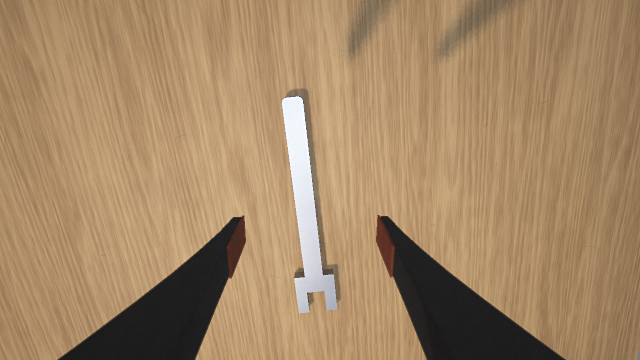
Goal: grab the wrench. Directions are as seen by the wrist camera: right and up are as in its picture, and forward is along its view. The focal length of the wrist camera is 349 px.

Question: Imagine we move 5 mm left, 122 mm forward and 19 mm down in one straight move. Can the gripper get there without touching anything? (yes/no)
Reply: yes

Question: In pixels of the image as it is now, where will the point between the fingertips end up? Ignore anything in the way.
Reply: (308, 230)

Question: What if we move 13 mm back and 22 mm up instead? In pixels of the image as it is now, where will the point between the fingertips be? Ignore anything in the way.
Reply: (310, 176)

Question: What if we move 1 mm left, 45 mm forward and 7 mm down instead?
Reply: (311, 230)
